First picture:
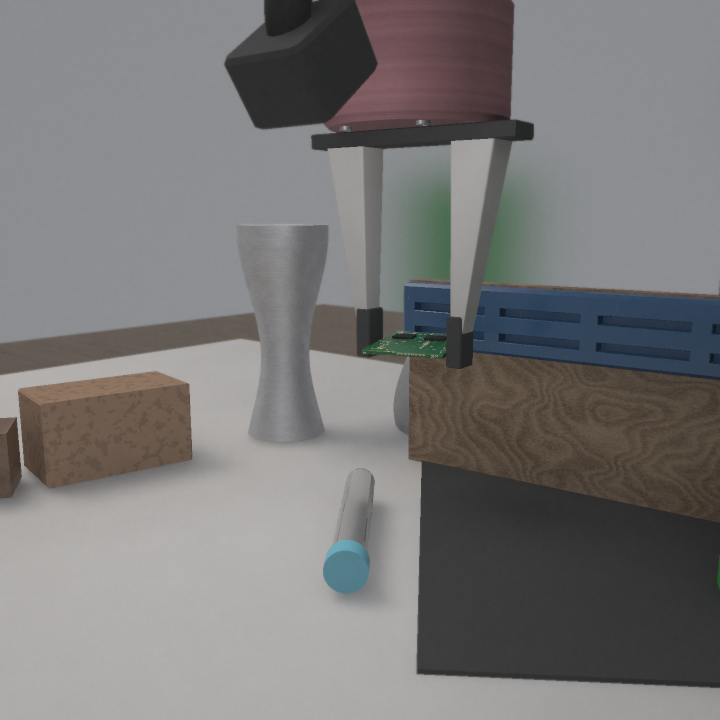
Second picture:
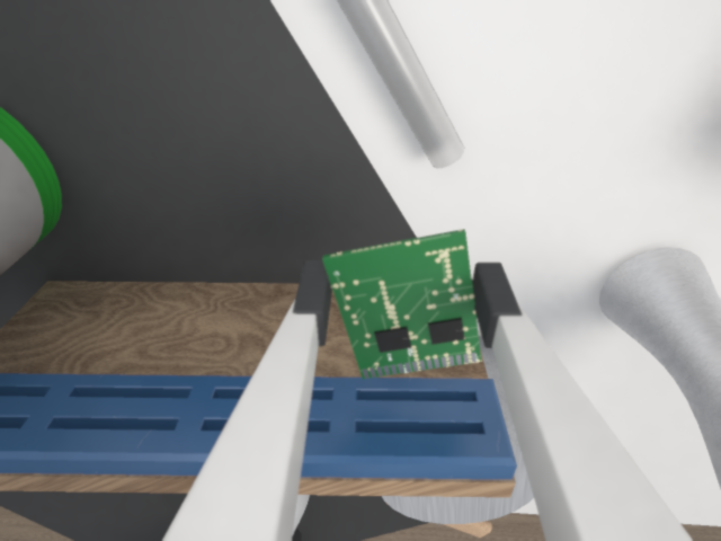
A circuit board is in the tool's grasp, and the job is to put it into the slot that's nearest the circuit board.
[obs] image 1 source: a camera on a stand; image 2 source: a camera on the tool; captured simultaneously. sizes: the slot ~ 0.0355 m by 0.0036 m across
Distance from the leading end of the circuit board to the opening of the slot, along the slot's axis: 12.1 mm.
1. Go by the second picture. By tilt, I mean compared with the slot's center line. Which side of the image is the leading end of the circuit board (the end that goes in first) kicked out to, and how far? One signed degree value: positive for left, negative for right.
-13.3°
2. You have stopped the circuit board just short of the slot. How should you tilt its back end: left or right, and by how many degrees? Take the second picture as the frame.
Right, 13.3°
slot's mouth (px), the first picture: (448, 332)
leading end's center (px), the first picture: (433, 334)
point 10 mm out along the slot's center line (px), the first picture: (436, 335)
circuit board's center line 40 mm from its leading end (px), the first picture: (402, 353)
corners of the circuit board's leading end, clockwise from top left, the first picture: (397, 330), (470, 334), (470, 338), (397, 334)
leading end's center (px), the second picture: (420, 369)
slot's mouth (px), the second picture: (416, 395)
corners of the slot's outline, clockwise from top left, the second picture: (356, 389), (474, 390), (477, 400), (356, 399)
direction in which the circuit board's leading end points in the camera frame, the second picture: [0.22, 0.81, 0.54]
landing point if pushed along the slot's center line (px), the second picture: (417, 397)
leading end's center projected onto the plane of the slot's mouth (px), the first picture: (447, 331)
